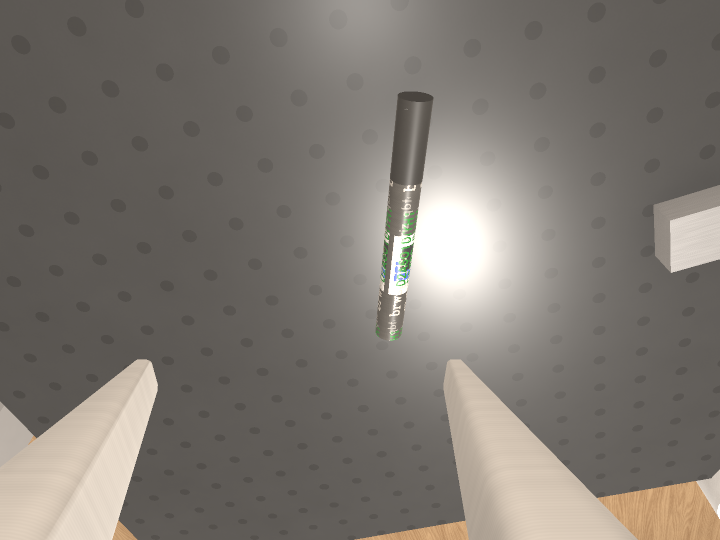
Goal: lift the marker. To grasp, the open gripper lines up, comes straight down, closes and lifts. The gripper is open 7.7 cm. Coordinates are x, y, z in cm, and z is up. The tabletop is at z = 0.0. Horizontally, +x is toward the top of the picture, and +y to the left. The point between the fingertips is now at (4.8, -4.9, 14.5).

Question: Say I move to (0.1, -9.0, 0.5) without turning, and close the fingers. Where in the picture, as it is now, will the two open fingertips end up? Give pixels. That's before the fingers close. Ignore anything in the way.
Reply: (327, 244) and (469, 245)

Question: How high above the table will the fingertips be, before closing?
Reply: 0.5 cm

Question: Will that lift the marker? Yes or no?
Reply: Yes

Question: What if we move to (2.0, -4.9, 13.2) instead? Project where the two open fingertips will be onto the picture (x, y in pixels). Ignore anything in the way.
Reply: (186, 406) and (429, 405)

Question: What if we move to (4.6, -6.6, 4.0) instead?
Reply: (265, 197) and (441, 199)
